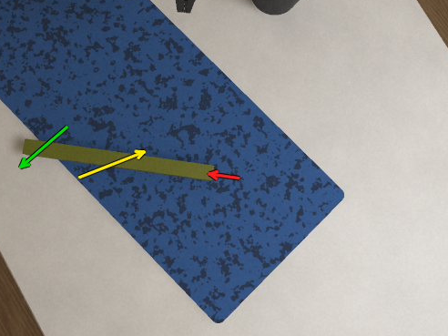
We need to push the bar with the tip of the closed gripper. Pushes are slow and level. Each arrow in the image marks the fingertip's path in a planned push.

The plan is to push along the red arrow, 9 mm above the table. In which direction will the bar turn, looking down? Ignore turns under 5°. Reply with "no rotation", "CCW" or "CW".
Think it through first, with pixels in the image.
The push goes from (238, 178) to (209, 173).
In the image, it goes mostly left.
The center of mass is at (118, 160).
The push's line passes through the center of mass.
Pushing left, through the center of mass, slides it with almost no turn.
Answer: no rotation
